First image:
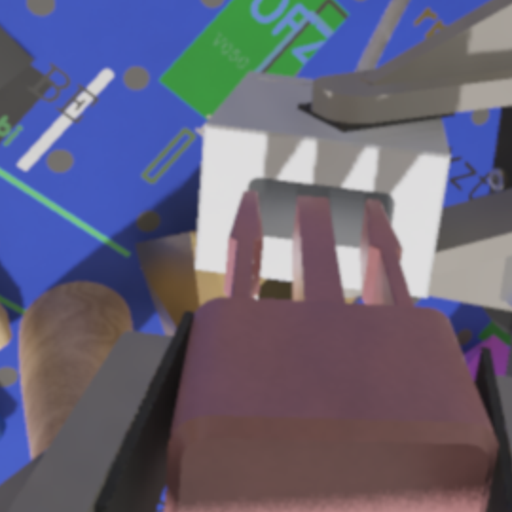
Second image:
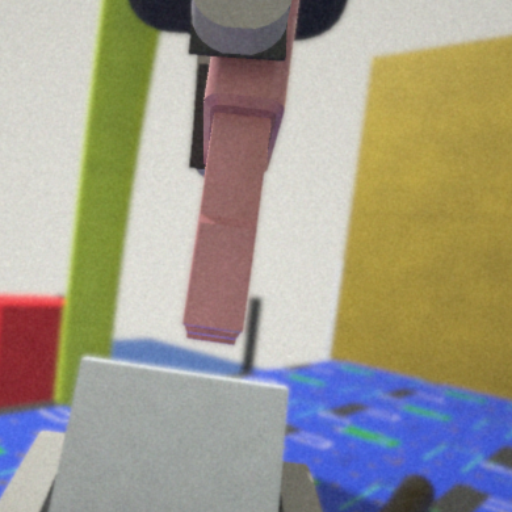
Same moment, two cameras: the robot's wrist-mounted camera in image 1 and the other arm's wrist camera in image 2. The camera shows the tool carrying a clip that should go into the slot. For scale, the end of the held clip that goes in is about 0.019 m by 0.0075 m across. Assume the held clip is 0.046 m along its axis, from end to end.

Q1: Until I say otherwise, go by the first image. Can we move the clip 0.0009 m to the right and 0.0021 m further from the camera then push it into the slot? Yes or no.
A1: No. Swing the clip's tail end 8.0° to the left, pivoting on its tip. Then make that move, and push it straight in.
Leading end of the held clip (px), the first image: (309, 223)
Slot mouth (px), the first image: (319, 214)
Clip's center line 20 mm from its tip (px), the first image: (317, 304)
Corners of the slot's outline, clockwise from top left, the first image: (248, 175), (396, 194), (388, 252), (243, 234)
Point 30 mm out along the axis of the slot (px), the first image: (291, 331)
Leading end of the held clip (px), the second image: (211, 335)
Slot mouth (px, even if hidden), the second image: (185, 394)
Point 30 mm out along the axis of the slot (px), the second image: (216, 191)
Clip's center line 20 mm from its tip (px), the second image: (231, 197)
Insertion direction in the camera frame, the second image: [-0.15, 0.94, -0.31]
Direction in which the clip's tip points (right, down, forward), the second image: [-0.15, 0.97, -0.17]
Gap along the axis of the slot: 0.0084 m
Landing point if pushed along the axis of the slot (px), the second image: (202, 397)
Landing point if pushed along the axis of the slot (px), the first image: (316, 198)
